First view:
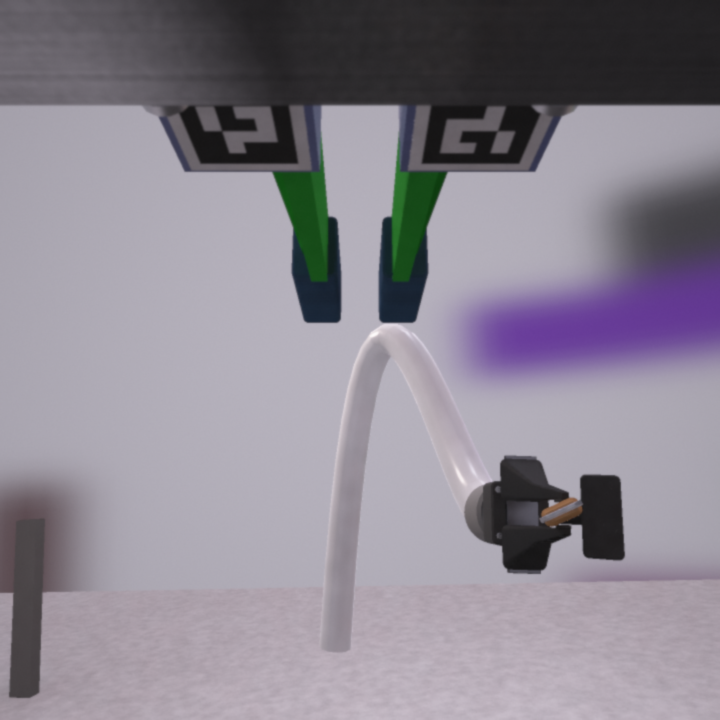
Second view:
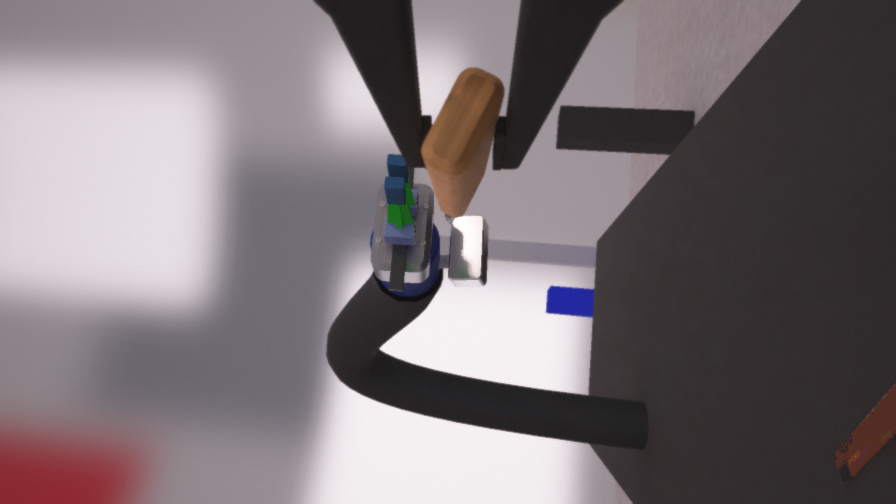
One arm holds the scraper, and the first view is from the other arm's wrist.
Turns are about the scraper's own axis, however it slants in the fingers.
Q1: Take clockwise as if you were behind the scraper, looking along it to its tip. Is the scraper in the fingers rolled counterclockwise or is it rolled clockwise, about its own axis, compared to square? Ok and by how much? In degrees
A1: clockwise, 26.0°
